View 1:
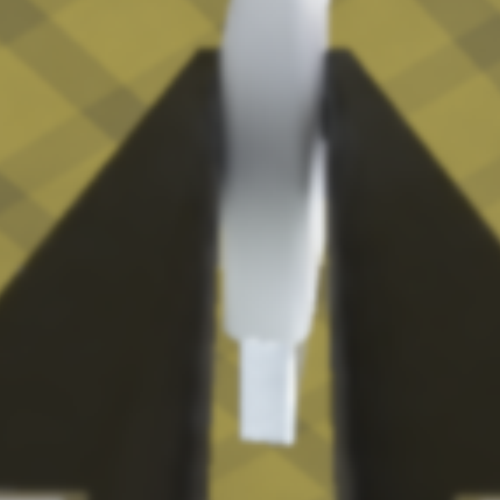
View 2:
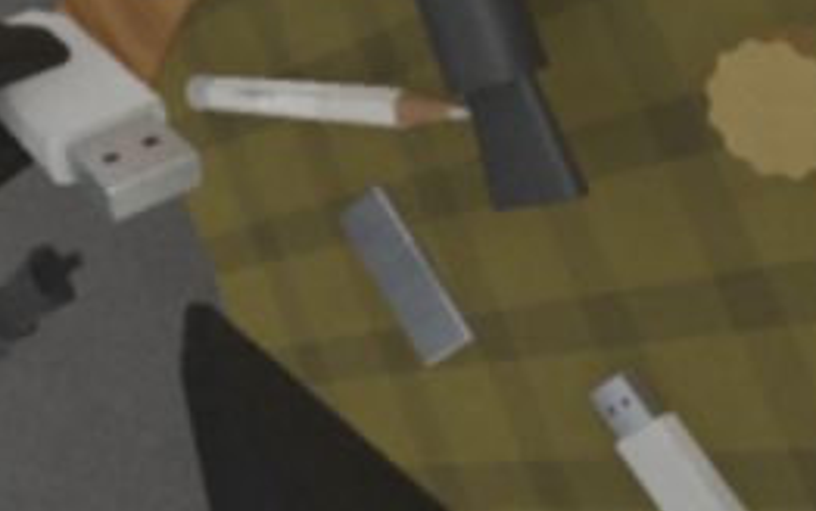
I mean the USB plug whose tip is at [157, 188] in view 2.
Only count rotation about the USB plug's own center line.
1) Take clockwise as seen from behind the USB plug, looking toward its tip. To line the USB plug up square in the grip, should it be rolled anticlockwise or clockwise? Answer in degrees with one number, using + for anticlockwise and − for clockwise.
7
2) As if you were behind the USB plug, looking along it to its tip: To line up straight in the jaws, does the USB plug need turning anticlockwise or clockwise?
anticlockwise
